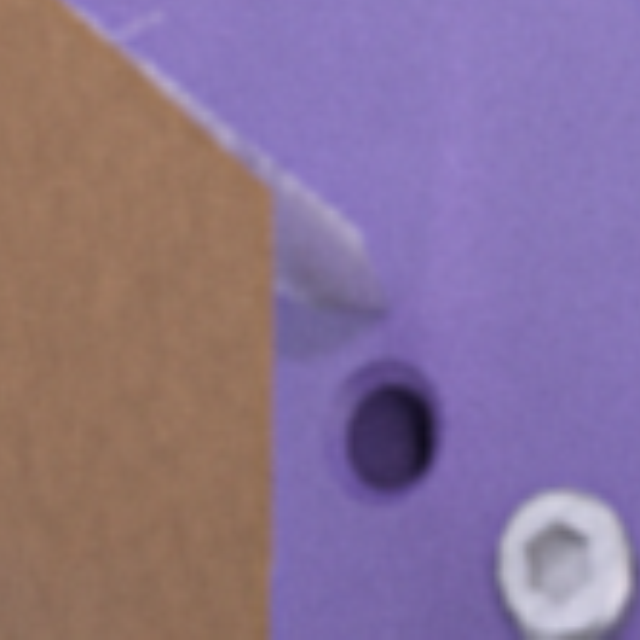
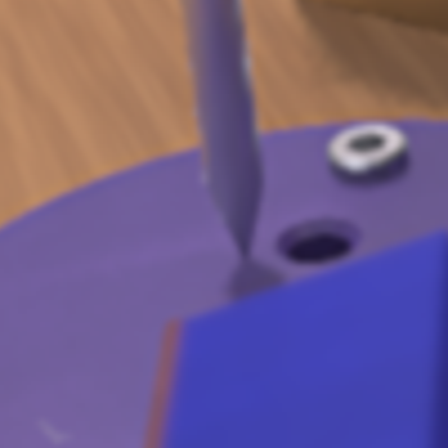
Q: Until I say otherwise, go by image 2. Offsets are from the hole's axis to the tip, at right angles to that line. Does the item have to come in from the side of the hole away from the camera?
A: No
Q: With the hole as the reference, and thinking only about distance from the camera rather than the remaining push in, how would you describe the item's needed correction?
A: Further from the camera
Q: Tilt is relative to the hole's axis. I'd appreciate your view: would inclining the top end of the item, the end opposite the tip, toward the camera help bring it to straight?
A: No
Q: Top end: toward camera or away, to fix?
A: away
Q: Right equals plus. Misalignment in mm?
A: -6.0 mm
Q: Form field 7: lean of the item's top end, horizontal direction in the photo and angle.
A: Right, 2°
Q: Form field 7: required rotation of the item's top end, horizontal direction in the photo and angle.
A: Left, 2°
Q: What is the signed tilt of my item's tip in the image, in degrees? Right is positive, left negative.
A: -2°
